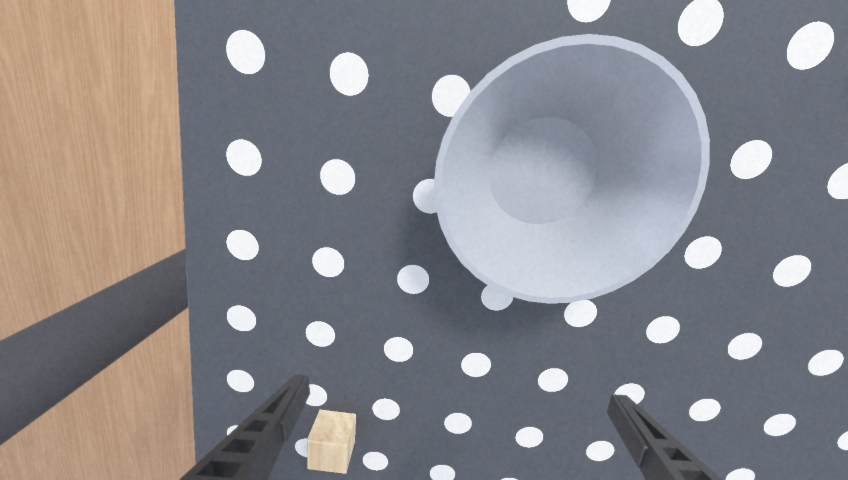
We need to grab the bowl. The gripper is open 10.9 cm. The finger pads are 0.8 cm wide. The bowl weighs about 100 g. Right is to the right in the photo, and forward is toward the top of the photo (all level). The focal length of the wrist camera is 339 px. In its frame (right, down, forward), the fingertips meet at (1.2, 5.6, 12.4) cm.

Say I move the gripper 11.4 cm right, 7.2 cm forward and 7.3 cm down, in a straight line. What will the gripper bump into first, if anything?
Nothing
